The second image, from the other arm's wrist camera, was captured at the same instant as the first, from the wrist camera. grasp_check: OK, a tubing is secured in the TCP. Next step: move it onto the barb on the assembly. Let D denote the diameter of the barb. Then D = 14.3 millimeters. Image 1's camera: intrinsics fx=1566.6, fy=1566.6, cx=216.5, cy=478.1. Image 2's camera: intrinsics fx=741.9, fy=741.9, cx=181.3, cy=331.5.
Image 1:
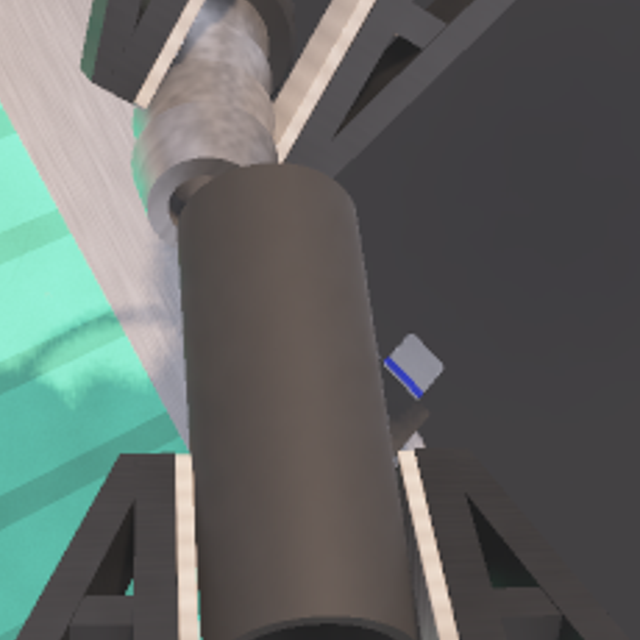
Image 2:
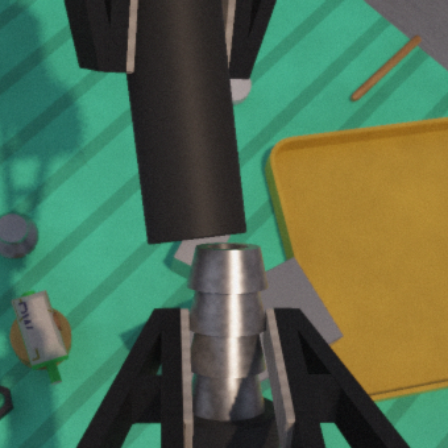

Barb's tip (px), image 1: (206, 207)
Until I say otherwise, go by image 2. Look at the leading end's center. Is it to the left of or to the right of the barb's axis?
Left
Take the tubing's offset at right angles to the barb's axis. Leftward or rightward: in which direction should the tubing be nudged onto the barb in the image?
Rightward
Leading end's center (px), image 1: (266, 227)
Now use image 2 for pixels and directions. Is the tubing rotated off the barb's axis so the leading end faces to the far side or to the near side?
Near side
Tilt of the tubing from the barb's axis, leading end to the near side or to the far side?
Near side
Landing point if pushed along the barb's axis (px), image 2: (197, 247)
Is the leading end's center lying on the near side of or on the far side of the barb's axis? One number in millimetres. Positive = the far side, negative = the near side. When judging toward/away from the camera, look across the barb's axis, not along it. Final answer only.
-2.4
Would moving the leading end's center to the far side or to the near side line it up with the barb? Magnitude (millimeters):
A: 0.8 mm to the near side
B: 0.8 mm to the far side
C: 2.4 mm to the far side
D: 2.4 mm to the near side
C
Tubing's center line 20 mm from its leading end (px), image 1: (284, 395)
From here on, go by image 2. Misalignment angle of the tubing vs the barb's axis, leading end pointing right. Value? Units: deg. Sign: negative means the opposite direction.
7
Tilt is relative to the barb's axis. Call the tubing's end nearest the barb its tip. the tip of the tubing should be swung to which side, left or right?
left
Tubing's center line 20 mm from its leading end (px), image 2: (183, 117)
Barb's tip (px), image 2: (228, 246)
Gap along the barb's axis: 1.5 mm
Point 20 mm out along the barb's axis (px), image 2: (229, 125)
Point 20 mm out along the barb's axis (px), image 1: (210, 346)
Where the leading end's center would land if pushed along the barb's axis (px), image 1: (266, 217)
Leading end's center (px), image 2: (197, 238)
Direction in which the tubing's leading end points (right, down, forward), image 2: [0.12, 0.99, 0.12]
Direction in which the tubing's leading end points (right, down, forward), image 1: [-0.06, -0.81, 0.58]
